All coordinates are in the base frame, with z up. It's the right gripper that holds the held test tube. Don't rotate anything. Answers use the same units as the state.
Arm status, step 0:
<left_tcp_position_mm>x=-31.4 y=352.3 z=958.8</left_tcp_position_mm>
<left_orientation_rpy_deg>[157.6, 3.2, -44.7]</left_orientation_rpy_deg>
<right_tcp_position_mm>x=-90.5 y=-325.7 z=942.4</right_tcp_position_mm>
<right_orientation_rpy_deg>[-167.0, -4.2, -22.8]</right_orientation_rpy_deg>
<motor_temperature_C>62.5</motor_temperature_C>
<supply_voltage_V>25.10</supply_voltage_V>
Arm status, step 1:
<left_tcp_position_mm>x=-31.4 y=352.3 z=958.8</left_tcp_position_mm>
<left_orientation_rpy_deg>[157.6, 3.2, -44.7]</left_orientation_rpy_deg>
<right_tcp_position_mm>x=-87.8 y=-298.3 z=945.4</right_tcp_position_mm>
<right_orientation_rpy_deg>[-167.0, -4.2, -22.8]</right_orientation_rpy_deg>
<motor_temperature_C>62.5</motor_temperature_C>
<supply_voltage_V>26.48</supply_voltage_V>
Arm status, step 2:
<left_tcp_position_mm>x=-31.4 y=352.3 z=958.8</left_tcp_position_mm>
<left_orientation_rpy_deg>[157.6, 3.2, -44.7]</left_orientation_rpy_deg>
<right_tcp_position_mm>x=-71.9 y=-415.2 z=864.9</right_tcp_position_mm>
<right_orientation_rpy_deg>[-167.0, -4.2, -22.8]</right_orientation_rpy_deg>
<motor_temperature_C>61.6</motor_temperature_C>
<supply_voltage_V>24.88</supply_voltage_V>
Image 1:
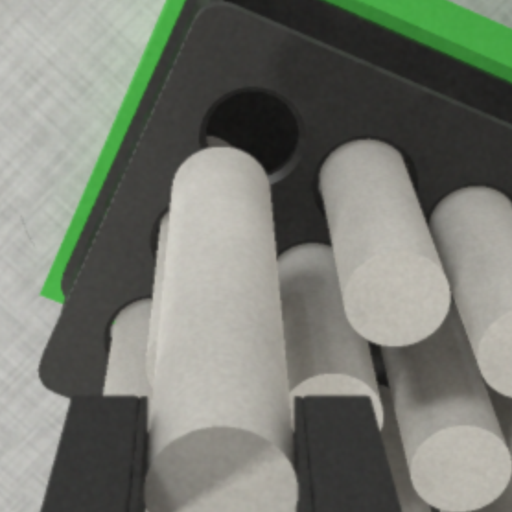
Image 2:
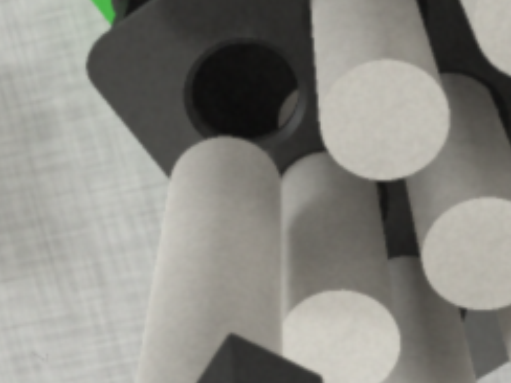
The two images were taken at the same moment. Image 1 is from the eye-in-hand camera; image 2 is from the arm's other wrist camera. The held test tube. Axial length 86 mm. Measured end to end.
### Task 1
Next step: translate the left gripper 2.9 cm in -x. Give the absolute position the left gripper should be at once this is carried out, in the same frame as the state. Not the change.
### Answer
x=-60.4 y=352.3 z=958.8
